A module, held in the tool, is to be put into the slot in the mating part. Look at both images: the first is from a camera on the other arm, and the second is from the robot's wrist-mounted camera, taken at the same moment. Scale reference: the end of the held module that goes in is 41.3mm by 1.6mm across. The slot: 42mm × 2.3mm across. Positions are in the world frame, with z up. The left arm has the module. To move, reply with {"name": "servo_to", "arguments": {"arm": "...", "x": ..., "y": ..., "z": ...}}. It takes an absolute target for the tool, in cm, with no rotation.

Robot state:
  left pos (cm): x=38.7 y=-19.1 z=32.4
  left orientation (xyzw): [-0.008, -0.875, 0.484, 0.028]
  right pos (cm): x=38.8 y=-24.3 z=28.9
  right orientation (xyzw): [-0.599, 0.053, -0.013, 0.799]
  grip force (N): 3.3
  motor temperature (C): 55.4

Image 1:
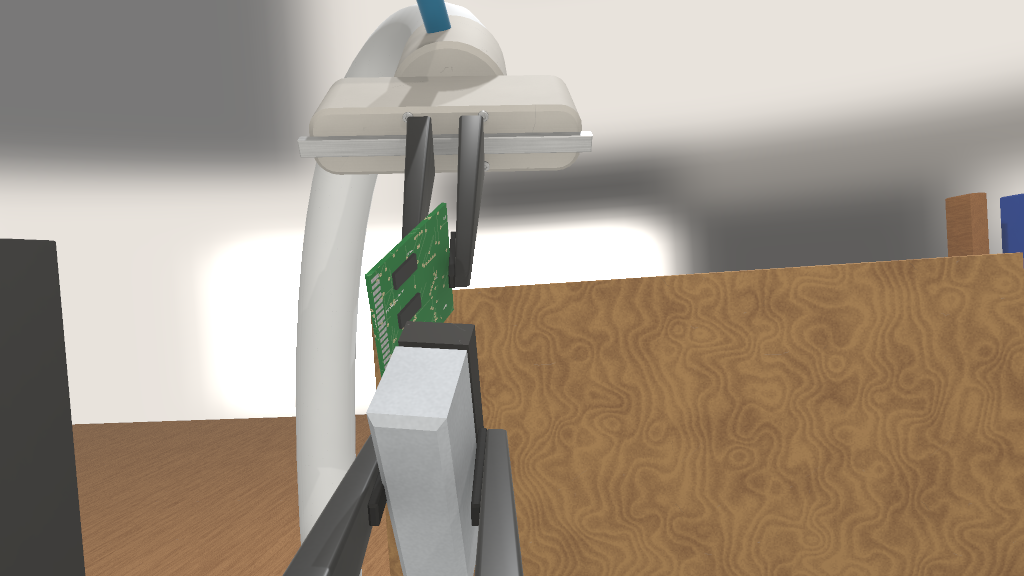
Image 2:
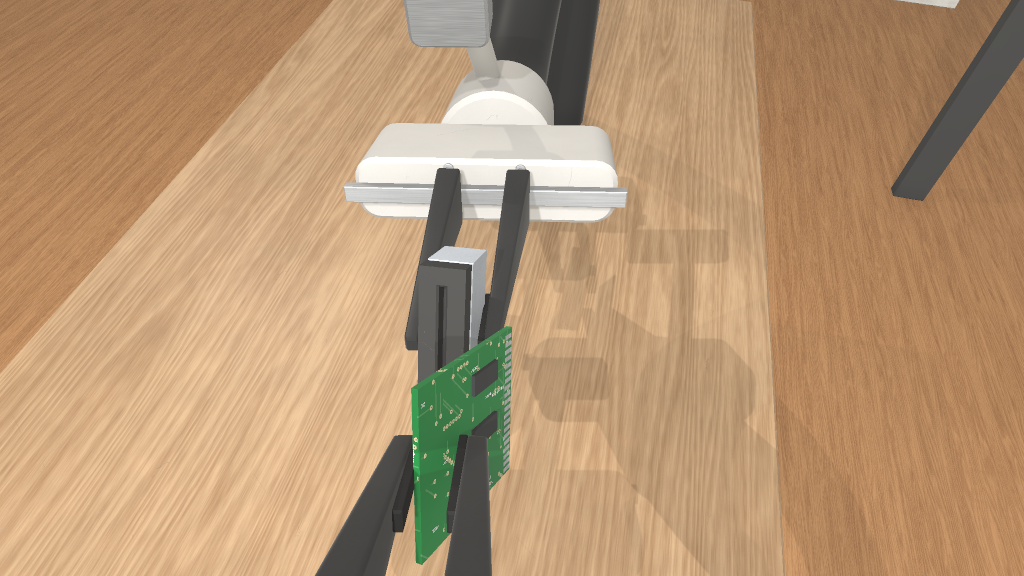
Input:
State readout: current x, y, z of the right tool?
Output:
x=38.8 y=-24.3 z=28.9
